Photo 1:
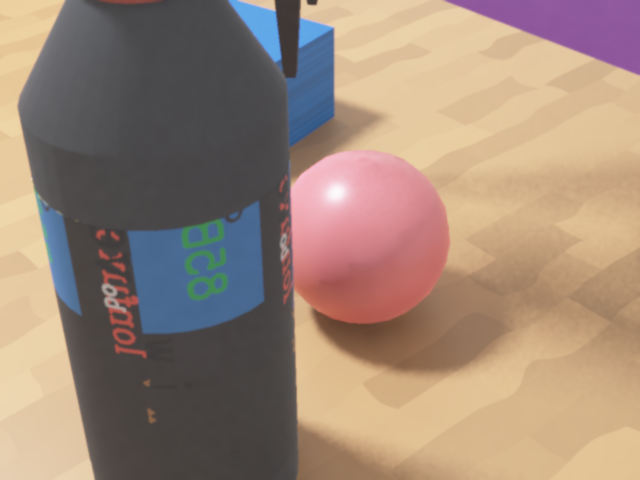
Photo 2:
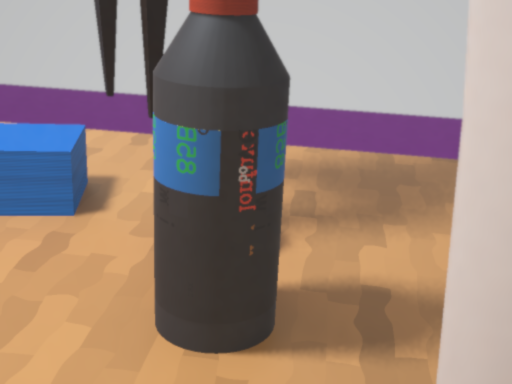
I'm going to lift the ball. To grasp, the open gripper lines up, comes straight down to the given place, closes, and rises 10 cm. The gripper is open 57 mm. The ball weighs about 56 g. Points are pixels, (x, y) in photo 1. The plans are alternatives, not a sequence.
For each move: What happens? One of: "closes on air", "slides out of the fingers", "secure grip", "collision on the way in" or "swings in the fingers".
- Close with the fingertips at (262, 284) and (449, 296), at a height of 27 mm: slides out of the fingers
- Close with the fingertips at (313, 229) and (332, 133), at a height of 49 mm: slides out of the fingers
